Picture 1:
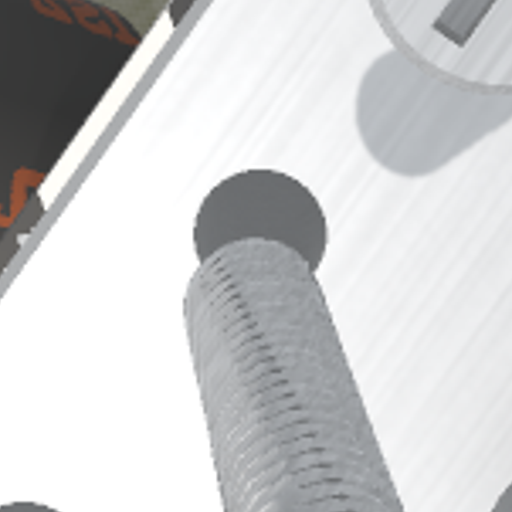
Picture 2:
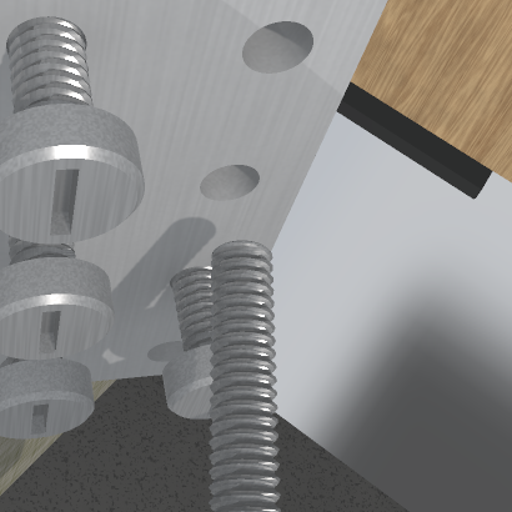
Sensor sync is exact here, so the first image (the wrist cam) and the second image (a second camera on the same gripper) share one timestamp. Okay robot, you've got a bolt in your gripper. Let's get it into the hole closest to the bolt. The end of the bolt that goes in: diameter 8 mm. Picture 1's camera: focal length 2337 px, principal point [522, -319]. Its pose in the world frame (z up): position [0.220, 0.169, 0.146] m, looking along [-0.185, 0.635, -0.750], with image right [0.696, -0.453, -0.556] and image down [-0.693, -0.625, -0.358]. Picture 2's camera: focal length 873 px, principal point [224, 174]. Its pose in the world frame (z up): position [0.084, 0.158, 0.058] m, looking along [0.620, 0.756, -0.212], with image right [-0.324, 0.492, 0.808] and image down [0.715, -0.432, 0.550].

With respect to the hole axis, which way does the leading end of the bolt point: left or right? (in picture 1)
Left
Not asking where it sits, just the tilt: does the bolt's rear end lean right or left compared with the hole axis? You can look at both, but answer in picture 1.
Right
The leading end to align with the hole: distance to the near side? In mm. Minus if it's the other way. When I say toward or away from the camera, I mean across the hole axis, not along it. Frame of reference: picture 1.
0
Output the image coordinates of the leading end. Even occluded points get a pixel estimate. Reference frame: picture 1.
[251, 301]
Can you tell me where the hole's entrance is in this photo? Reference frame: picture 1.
[260, 234]
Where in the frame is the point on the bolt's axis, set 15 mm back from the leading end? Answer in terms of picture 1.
[281, 404]
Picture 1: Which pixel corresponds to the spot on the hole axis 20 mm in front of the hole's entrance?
[225, 346]
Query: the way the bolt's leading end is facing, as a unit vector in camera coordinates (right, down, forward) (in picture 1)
[-0.21, -0.09, 0.97]
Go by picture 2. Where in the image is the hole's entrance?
[229, 183]
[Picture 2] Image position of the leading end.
[241, 253]
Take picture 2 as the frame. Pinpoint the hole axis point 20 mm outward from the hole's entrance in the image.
[261, 314]
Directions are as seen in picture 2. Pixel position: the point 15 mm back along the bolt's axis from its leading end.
[243, 366]
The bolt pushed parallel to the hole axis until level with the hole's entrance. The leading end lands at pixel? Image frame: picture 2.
[224, 183]
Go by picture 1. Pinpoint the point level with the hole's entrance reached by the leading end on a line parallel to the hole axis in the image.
[269, 242]
